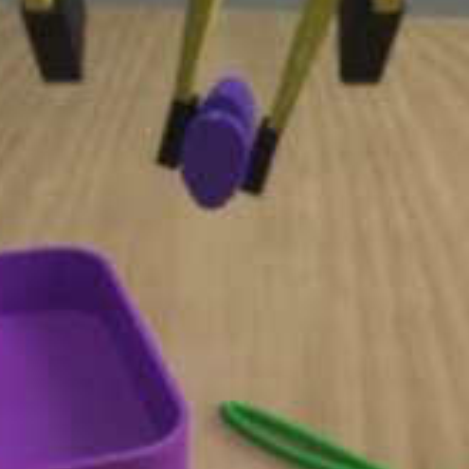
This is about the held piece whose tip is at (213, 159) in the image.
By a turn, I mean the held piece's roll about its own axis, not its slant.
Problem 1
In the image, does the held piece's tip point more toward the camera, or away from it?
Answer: Toward
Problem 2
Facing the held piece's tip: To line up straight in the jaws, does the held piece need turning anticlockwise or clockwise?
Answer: Clockwise
